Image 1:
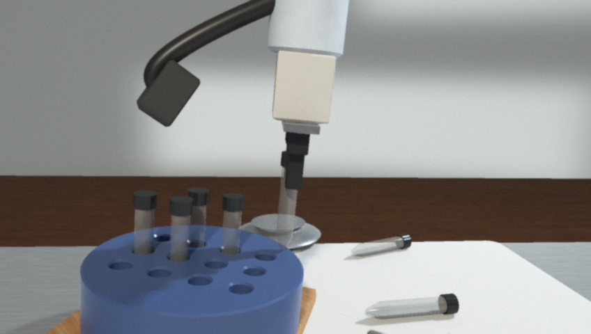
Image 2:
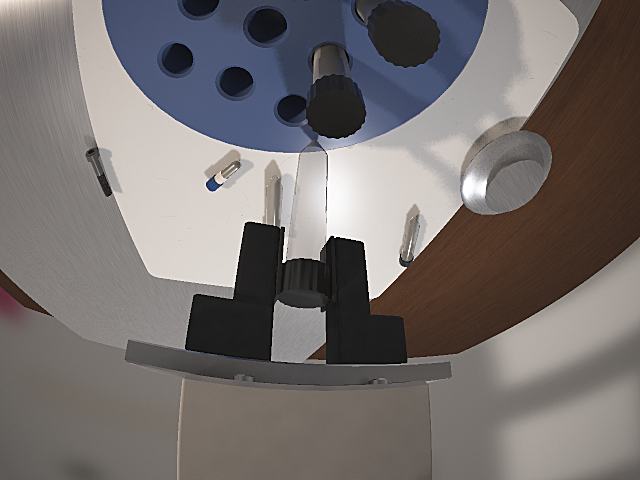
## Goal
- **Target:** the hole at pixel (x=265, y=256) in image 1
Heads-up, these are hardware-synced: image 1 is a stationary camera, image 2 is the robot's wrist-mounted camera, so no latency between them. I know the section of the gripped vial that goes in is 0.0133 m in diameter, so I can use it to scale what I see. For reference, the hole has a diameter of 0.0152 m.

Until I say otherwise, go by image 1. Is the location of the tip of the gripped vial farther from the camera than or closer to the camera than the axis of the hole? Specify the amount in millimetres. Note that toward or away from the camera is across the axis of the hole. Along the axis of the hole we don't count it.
14.6 mm farther
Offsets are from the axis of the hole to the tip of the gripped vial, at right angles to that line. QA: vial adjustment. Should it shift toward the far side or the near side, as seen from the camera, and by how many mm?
Near side, 14.6 mm
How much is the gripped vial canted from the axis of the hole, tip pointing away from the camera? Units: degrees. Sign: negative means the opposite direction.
+2
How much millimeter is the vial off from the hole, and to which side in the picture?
13.1 mm to the right
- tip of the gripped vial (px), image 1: (282, 249)
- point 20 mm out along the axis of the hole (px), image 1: (267, 231)
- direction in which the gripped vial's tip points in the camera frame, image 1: [-0.10, 0.96, 0.25]
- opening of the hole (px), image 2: (293, 110)
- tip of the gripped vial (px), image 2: (314, 142)
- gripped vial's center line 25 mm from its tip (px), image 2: (311, 177)
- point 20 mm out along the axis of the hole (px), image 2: (290, 136)
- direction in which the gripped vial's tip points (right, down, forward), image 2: [0.05, -0.84, 0.54]
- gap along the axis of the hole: 1.3 mm
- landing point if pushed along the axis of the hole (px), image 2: (314, 140)
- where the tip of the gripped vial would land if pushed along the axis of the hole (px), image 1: (282, 250)
